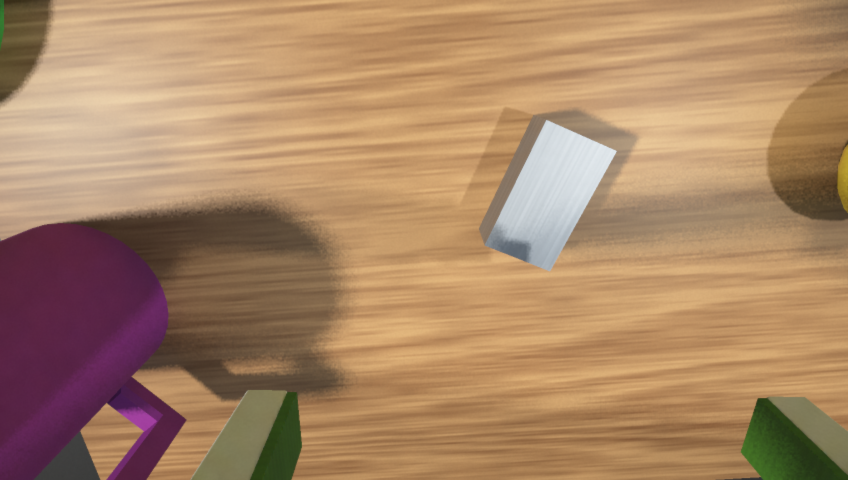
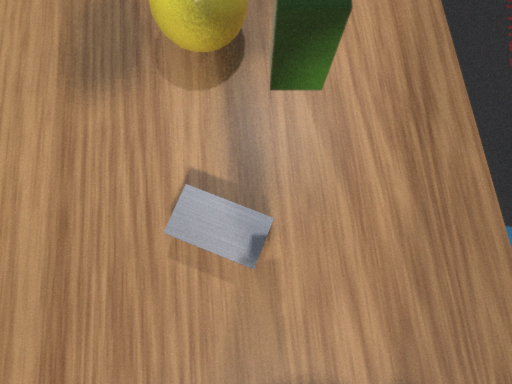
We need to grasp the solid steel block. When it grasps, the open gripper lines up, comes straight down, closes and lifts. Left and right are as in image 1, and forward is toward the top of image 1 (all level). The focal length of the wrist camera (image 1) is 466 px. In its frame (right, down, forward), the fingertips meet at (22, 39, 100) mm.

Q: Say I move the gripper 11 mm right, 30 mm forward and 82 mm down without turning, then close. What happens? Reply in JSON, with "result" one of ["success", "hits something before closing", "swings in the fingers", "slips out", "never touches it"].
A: {"result": "success"}

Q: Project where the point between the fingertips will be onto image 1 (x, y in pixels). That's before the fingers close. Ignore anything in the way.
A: (515, 190)

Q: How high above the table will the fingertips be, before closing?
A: 12 mm
